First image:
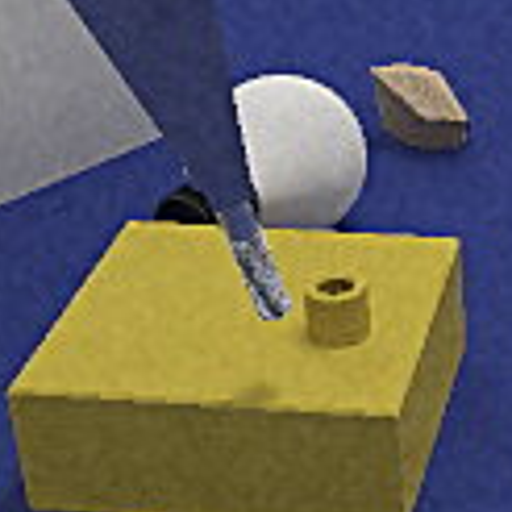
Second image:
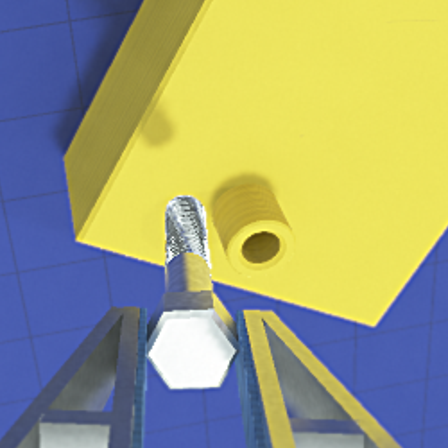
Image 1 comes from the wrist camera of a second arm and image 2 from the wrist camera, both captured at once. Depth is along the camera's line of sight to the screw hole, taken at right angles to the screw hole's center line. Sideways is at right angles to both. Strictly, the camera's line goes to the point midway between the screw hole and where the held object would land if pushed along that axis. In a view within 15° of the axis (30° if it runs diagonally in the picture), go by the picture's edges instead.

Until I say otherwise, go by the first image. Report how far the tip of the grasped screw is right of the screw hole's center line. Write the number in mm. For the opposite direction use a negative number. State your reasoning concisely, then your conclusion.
Tip at (275, 309), screw hole at (335, 283)
Gap along the axis ≈ 5.2 mm
Pushed straight in, it lands at (277, 335)
Its miss has a component of 62.0 px left
Scale that way ≈ 5.65 px/mm
Offset = 62.0 / 5.65 = 11.0 mm
Answer: -11.0
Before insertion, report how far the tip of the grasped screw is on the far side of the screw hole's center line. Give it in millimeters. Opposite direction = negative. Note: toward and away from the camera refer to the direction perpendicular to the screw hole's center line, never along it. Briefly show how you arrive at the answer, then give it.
The first image: tip at (275, 309), screw hole at (335, 283)
The second image: tip at (184, 212), screw hole at (262, 250)
Let g be the gap along the axis, d the offset away from the first image's camera, and s the offset to the right in the first image
s ≈ -11.0 mm
In the first image it looks -3.7 mm out along the axis: 0.87 g + 0.5 d + 0.01 s = -3.7
In the second image it looks -8.3 mm across the axis (right is positive): 0.85 d - 0.52 s = -8.3
Solving: g = 5.4 mm, d = -16.5 mm
Answer: -16.5
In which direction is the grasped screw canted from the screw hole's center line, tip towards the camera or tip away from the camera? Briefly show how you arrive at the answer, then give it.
If it were straight, the grasped screw would be seen about 60° from end-on
It's seen about 48° from end-on
Its tail end leans 60 - 48 = 12° towards the camera, so its tip points away from the camera
Answer: away
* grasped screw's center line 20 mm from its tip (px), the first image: (240, 226)
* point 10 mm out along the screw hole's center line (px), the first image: (331, 235)
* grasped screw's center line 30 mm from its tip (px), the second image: (190, 318)
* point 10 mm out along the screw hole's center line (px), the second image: (281, 293)
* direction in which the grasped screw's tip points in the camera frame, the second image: [0.06, -0.21, 0.98]
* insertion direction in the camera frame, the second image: [-0.13, -0.43, 0.89]
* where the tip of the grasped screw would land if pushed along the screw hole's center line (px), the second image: (177, 191)
